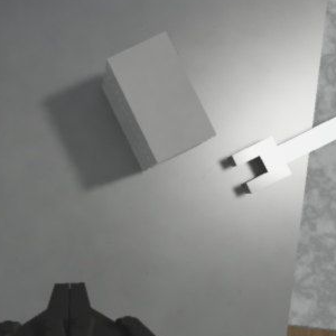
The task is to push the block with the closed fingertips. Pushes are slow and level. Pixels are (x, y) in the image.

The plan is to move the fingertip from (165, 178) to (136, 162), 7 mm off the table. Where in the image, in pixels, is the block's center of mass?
(153, 108)

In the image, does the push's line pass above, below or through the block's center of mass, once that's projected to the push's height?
Below it

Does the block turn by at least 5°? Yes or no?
Yes
